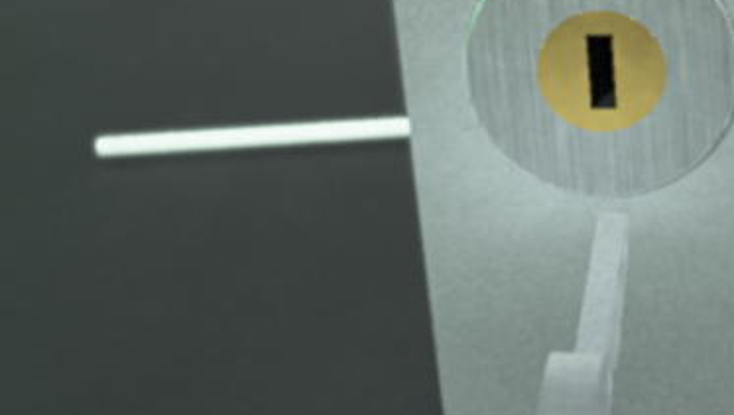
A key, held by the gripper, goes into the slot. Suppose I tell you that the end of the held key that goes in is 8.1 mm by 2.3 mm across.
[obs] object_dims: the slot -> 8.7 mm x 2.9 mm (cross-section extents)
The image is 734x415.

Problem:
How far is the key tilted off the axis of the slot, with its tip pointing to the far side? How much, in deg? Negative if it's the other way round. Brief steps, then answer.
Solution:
If it were straight, the key would be seen about 28° from end-on
It's seen about 26° from end-on
Its tail end leans 28 - 26 = 2° to the near side, so its tip points to the far side
Answer: 2
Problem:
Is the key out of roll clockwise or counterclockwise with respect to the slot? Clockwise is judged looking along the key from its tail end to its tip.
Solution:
Clockwise
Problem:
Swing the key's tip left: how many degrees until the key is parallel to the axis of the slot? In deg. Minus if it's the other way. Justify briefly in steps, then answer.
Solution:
Tip at (614, 240)
20 mm back along its center line: (597, 355)
If it were straight, that would be at (602, 362)
The difference has a component of 5.3 px left
At about 13.28 px/mm, that's 5.3 / 13.28 = 0.4 mm
Its tail end leans asin(0.4 / 20) = 1° that way, so its tip points right
Answer: 1
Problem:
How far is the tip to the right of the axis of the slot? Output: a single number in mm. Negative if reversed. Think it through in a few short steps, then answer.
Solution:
Tip at (614, 240), slot at (601, 71)
Gap along the axis ≈ 38.6 mm
Pushed straight in, it lands at (631, 76)
Its miss has a component of 30.0 px right
Scale that way ≈ 9.24 px/mm
Offset = 30.0 / 9.24 = 3.2 mm
Answer: 3.2
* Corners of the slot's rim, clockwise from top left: (585, 34), (612, 33), (617, 108), (590, 109)
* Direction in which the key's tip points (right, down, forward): [0.04, -0.38, 0.92]
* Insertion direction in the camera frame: [0.03, -0.41, 0.91]
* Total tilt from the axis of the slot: 2 degrees
